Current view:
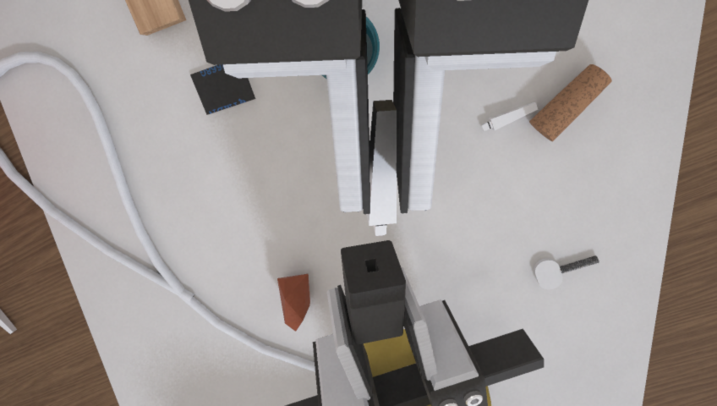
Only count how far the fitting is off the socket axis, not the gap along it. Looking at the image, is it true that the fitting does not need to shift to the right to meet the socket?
Yes

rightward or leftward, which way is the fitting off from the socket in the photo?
rightward

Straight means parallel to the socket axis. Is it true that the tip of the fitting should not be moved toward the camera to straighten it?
No

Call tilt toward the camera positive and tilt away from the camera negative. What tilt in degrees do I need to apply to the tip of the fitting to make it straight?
+2°

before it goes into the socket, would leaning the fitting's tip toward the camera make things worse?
no

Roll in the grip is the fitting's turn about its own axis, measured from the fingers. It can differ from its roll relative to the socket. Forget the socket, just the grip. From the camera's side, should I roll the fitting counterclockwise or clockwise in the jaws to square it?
clockwise

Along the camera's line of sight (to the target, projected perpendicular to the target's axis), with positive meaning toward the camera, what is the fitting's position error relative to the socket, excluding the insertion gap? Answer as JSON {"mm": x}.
{"mm": 7}

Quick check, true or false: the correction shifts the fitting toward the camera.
False

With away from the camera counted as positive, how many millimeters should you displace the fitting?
7 mm

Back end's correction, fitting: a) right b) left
b

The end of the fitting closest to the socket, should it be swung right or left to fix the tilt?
It should be swung right.

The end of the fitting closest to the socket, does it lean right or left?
It leans left.
